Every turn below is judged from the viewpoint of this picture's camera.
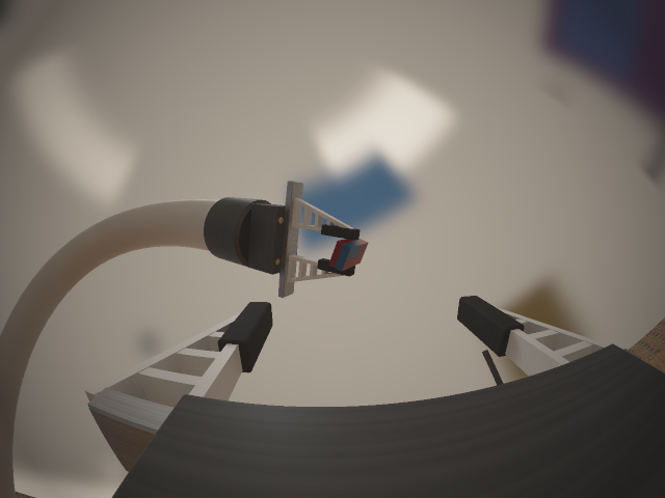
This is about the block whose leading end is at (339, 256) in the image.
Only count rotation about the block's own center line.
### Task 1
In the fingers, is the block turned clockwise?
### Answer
yes
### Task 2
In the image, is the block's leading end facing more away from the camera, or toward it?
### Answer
toward
